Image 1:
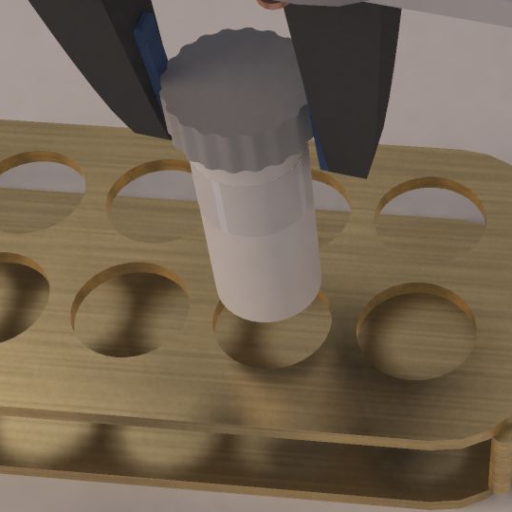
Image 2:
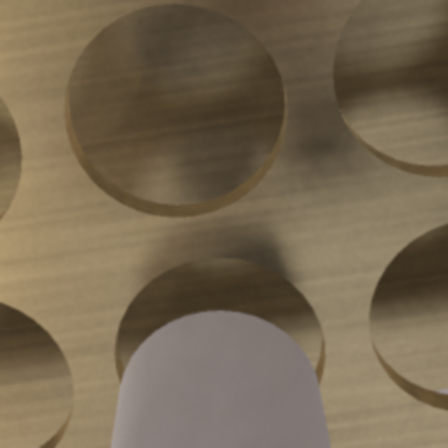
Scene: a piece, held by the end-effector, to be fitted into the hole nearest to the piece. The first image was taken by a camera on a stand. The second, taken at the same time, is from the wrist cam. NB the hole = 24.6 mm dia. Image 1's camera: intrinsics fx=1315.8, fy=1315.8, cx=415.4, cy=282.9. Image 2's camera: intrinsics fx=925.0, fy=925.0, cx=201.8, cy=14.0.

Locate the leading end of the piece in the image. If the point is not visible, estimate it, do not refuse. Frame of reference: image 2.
[219, 397]
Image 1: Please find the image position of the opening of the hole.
[272, 319]
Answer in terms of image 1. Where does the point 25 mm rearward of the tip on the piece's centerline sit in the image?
[256, 200]
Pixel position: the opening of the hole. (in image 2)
[219, 355]
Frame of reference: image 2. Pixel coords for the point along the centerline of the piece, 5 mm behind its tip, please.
[220, 427]
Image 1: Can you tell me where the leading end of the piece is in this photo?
[269, 282]
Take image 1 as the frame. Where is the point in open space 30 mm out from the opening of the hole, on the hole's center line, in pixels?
[256, 225]
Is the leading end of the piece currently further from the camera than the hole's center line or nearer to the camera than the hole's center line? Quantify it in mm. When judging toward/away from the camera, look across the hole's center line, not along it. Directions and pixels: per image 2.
2 mm nearer
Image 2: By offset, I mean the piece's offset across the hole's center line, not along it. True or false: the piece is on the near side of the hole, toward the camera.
True
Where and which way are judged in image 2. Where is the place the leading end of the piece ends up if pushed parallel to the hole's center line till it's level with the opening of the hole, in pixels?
[219, 343]
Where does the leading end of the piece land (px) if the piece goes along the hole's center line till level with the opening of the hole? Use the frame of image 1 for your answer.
[274, 313]
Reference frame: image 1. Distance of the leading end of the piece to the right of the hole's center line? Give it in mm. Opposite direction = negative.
1
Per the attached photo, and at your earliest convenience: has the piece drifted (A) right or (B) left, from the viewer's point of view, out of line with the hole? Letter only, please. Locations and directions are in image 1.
A
